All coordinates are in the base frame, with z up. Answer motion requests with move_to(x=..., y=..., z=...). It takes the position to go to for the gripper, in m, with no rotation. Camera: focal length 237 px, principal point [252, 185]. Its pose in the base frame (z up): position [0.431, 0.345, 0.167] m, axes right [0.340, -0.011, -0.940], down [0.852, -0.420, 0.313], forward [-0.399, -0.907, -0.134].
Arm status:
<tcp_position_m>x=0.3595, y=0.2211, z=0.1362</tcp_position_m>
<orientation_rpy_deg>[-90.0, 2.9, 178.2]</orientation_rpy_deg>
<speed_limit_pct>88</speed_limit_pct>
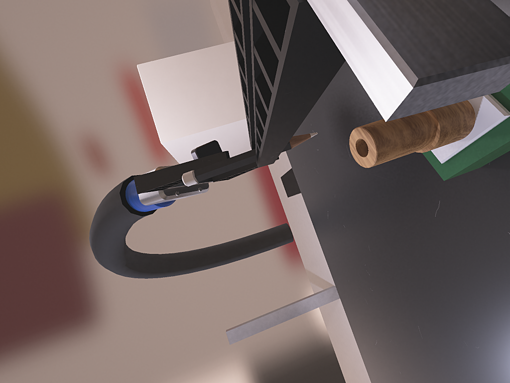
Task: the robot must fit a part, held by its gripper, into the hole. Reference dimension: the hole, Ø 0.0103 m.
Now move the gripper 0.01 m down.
move_to(x=0.3595, y=0.2211, z=0.1262)
